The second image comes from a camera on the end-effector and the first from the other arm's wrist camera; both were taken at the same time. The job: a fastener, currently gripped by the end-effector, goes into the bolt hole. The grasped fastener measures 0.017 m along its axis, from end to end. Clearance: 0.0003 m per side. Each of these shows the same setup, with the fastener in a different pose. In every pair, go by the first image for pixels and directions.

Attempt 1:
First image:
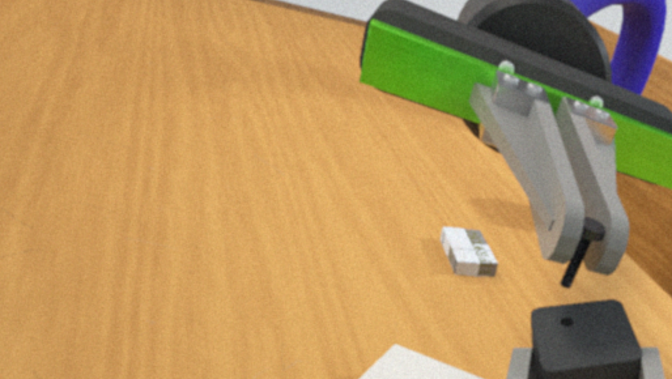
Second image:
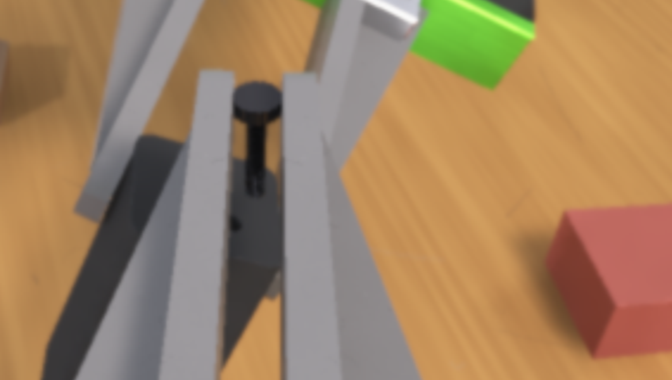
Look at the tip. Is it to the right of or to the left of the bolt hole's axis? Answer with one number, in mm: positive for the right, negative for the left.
-0.5

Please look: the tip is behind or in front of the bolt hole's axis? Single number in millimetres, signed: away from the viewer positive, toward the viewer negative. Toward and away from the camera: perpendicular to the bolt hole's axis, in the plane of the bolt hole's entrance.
+3.1

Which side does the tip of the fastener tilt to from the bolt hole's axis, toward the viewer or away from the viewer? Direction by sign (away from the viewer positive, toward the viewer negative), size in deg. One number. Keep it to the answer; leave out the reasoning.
-6

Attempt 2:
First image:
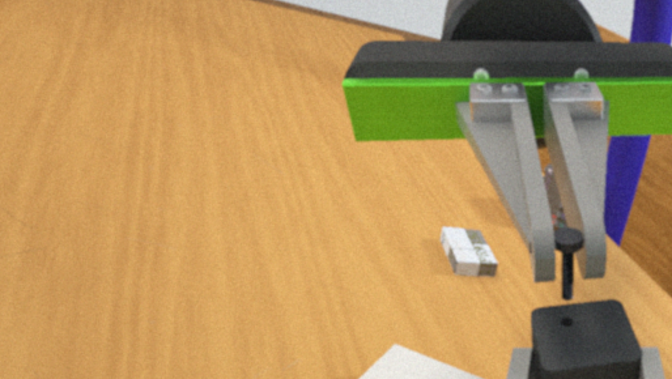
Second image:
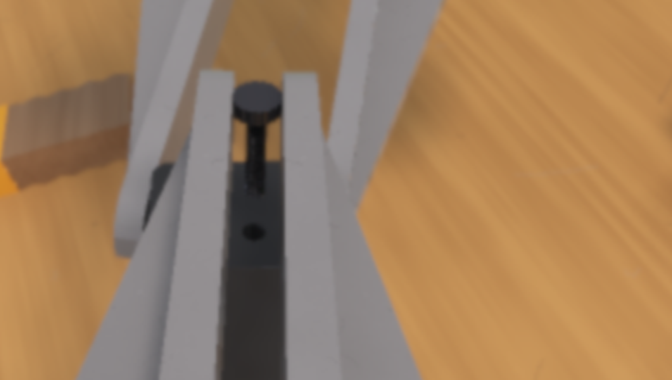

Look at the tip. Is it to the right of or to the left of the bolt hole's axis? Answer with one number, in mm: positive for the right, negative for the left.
0.0

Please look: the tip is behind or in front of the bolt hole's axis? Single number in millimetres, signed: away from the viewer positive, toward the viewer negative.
0.0

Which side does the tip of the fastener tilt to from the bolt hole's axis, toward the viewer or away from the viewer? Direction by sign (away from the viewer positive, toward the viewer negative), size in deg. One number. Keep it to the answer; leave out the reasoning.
0

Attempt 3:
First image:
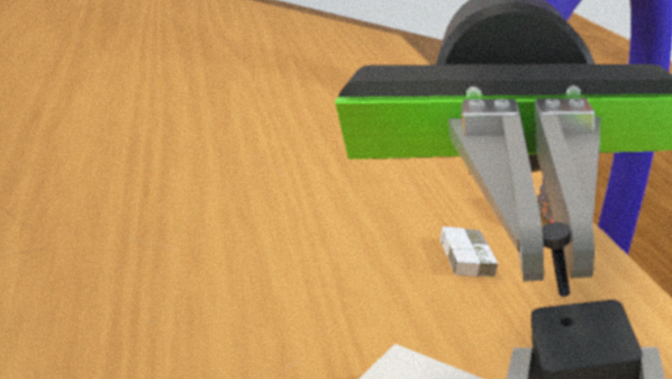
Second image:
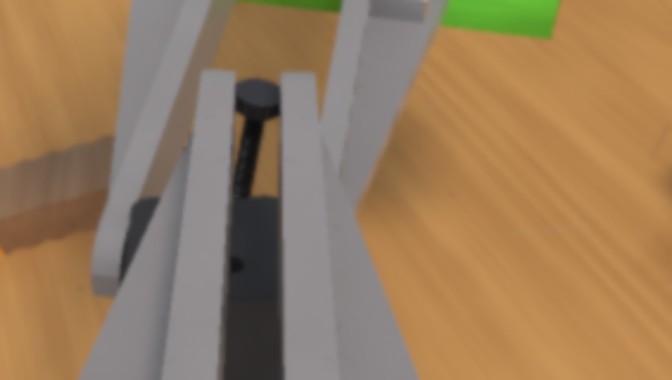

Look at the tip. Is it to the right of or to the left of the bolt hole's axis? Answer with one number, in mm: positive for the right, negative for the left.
-0.7

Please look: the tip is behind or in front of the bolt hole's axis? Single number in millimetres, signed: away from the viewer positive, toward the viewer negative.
-2.5

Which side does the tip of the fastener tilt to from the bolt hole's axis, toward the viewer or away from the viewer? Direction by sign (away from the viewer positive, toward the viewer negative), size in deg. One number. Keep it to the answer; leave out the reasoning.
+1

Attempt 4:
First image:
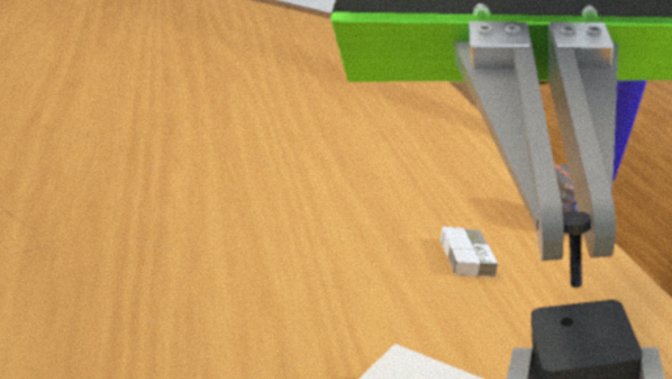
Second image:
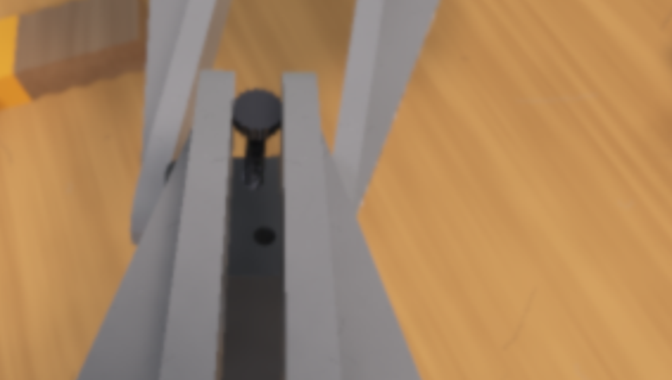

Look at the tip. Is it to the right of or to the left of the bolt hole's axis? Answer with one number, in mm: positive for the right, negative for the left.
+2.1

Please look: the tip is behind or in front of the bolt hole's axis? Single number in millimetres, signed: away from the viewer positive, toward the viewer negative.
-0.6

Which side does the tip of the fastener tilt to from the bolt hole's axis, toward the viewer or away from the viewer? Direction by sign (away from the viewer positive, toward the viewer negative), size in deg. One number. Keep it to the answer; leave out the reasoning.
-5

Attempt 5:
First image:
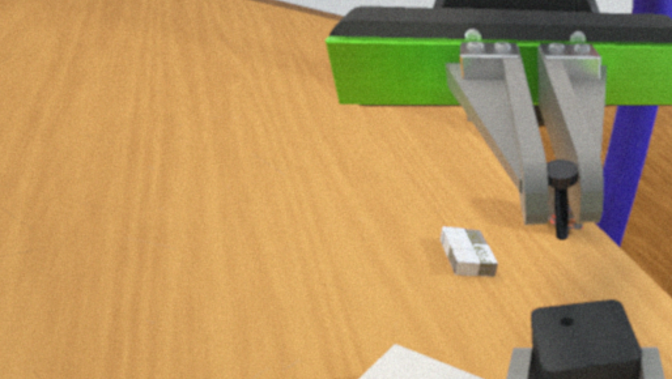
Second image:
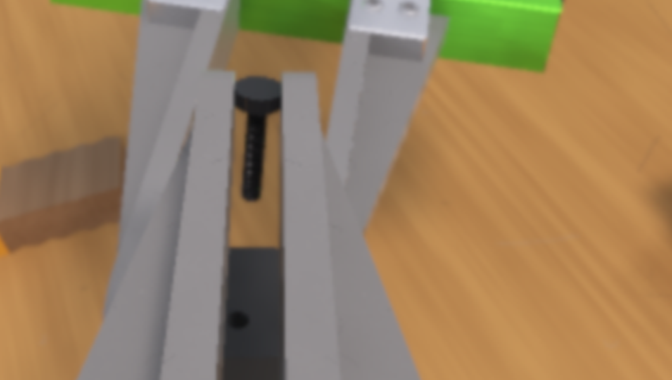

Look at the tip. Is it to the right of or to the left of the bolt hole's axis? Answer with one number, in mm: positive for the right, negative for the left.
-1.3

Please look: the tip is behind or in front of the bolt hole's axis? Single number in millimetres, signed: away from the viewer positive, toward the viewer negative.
+0.1

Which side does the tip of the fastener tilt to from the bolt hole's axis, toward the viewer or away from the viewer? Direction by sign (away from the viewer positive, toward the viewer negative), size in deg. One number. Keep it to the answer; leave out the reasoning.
+7
